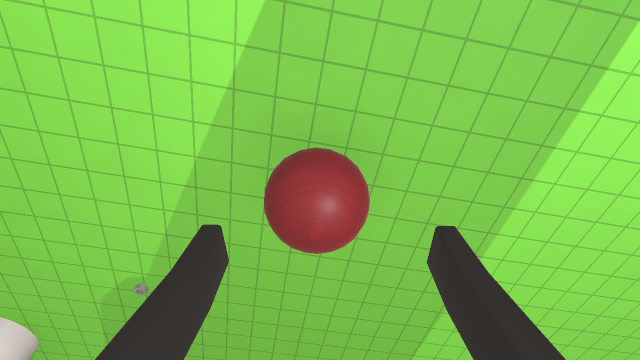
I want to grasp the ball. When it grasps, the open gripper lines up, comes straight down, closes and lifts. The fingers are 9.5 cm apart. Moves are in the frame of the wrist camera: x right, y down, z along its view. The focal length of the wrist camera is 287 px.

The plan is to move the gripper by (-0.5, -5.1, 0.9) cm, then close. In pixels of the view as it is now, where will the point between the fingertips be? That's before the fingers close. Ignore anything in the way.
(317, 137)

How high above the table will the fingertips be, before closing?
4.1 cm

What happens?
The fingers miss it, and close on air.

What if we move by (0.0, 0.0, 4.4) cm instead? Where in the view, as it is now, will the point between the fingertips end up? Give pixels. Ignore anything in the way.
(325, 229)

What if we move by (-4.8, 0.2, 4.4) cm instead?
(248, 232)

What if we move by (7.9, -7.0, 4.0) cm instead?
(457, 114)

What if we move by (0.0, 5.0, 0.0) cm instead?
(327, 353)

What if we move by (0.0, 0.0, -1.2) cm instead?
(328, 251)

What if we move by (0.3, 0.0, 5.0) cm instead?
(330, 227)
